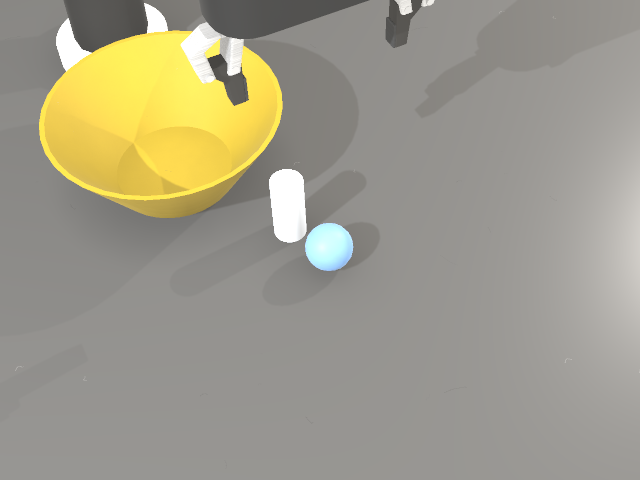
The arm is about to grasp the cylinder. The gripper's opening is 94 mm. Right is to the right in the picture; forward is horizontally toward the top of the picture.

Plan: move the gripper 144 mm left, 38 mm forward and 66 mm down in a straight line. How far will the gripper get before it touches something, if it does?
All the way
